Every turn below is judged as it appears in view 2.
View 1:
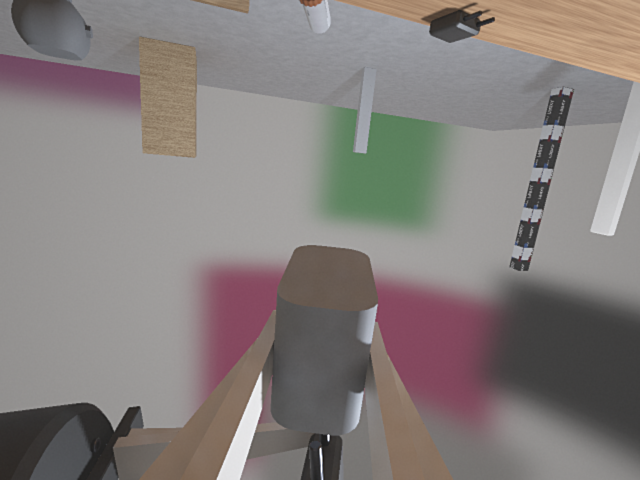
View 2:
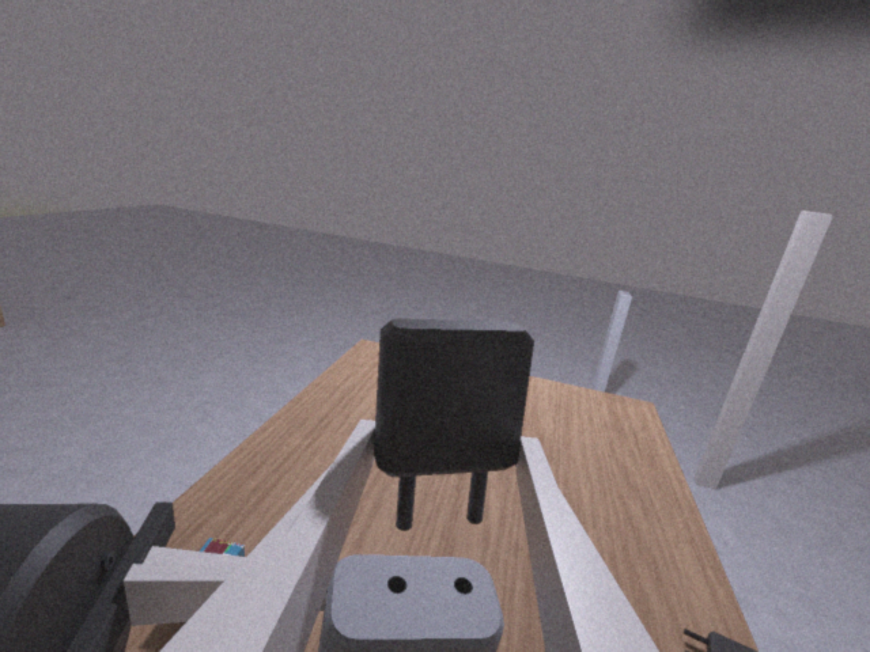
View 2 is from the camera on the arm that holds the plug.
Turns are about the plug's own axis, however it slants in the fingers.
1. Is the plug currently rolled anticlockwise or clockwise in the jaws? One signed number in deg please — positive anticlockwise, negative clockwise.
17.7

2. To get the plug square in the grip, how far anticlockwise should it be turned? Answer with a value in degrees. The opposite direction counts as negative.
-17.7
